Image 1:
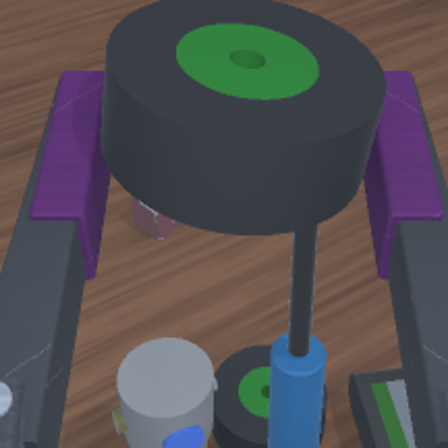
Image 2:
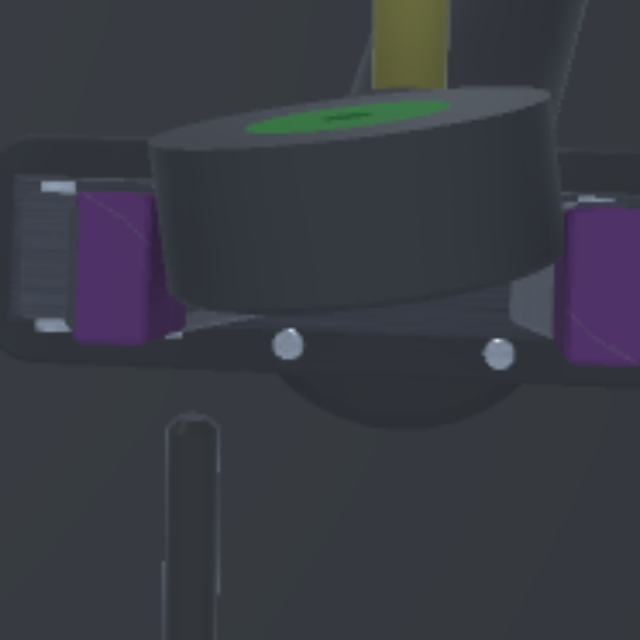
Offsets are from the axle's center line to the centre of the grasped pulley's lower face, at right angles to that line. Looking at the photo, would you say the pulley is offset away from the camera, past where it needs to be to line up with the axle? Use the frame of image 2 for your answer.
Yes

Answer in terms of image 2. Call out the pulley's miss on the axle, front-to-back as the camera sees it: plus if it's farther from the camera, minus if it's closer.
+22.9 mm

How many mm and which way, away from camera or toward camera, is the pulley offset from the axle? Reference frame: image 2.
22.9 mm away from the camera.

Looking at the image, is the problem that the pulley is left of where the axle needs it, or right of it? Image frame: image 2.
It's right of it.

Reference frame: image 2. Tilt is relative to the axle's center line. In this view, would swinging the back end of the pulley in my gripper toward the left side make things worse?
Yes
